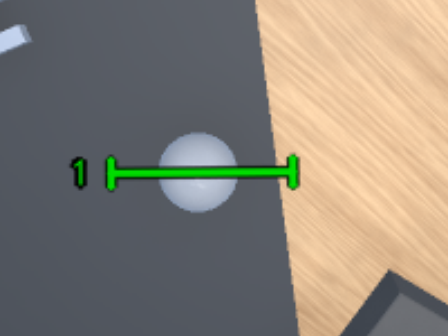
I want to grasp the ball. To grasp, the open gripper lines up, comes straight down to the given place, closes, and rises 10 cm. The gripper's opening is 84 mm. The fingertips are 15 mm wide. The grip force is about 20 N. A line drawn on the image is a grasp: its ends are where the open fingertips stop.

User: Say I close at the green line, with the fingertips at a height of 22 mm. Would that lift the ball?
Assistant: Yes
